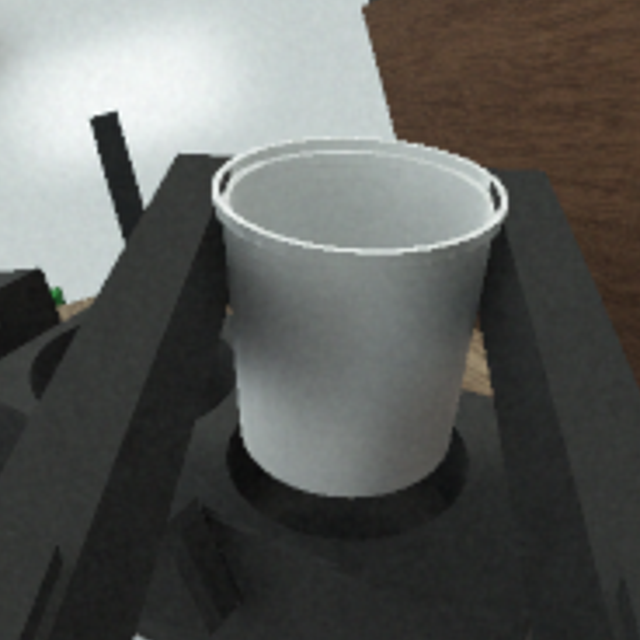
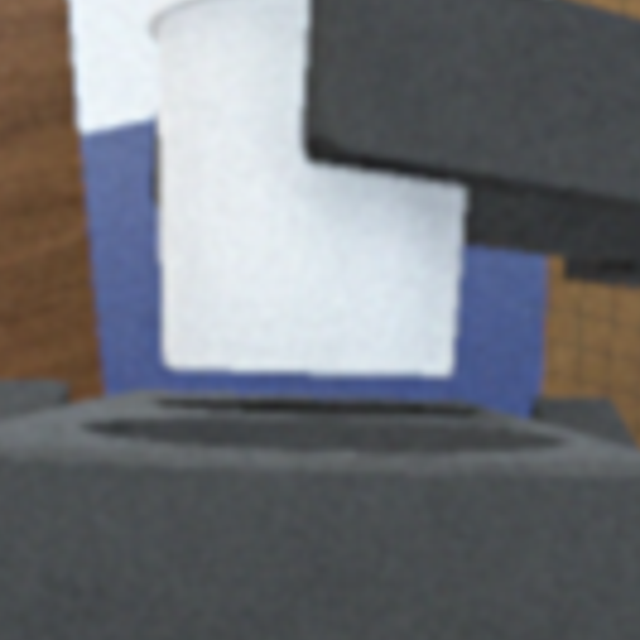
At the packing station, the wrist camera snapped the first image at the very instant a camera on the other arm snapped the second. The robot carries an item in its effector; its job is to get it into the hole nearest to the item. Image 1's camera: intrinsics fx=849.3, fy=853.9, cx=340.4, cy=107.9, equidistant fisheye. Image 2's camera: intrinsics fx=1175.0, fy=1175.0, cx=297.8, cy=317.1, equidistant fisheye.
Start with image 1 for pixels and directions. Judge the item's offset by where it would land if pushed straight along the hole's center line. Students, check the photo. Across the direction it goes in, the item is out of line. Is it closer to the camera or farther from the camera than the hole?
Farther
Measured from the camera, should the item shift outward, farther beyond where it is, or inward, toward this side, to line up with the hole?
Inward
